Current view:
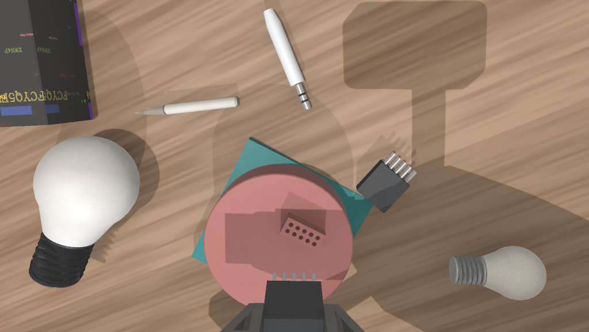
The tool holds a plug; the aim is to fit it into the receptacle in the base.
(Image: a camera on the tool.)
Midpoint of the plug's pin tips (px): [294, 278]
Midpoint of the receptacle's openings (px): [302, 234]
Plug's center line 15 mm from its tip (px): [293, 305]
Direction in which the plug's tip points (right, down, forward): [0.01, -0.31, 0.95]
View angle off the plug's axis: 34°
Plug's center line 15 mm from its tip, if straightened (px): [292, 302]
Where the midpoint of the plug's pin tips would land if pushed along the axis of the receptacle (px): [296, 233]

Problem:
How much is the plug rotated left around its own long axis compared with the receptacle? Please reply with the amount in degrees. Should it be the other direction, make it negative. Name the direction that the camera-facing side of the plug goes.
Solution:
26

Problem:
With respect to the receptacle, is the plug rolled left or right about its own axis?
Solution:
Left

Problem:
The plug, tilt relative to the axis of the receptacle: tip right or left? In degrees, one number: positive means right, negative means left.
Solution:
-1

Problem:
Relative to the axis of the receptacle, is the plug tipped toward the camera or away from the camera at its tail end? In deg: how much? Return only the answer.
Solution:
5° away
